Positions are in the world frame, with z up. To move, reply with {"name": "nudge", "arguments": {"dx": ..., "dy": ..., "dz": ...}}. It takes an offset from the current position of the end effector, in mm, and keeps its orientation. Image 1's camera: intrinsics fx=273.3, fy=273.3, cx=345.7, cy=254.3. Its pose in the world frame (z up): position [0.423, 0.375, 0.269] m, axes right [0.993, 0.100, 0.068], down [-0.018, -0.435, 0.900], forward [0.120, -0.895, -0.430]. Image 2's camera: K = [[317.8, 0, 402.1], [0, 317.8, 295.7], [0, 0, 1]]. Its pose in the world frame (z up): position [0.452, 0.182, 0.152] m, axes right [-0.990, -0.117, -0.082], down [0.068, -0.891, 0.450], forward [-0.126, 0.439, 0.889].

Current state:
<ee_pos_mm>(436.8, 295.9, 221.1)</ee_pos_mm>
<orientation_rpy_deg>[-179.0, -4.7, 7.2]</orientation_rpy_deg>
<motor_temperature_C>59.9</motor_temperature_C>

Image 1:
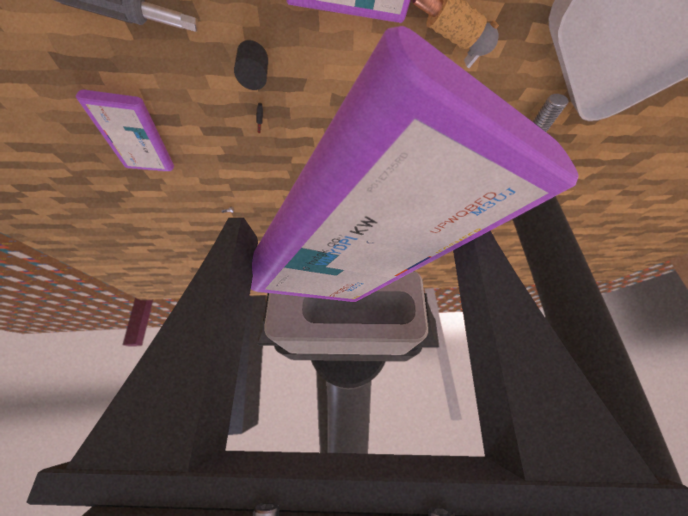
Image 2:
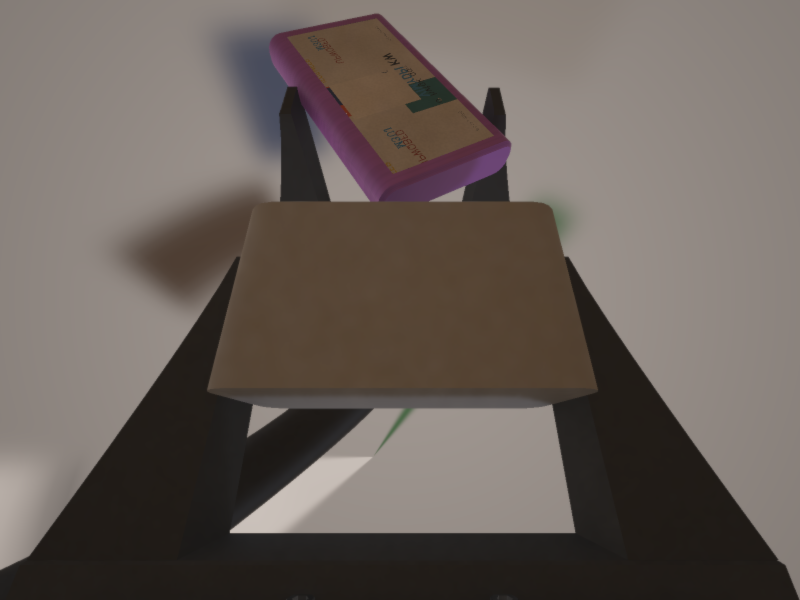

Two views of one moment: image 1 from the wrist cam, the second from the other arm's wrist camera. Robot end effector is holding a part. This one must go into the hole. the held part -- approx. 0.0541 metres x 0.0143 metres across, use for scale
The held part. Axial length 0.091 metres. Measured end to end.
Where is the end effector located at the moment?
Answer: (436.8, 295.9, 221.1)
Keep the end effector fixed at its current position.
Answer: {"name": "nudge", "arguments": {"dx": 0.0, "dy": 0.0, "dz": 0.0}}
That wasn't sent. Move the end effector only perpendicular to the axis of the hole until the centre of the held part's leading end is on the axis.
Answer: {"name": "nudge", "arguments": {"dx": 21.8, "dy": 2.7, "dz": 5.6}}
